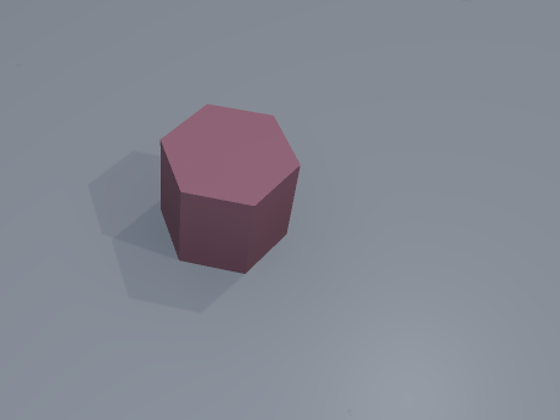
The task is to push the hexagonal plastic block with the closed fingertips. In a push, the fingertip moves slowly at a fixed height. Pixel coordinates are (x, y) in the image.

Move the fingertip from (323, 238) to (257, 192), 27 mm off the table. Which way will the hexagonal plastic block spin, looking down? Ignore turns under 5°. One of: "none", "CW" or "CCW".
none

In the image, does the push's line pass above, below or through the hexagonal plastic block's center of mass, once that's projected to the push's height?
Through it

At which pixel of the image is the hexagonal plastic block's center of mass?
(226, 188)

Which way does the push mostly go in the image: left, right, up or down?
left
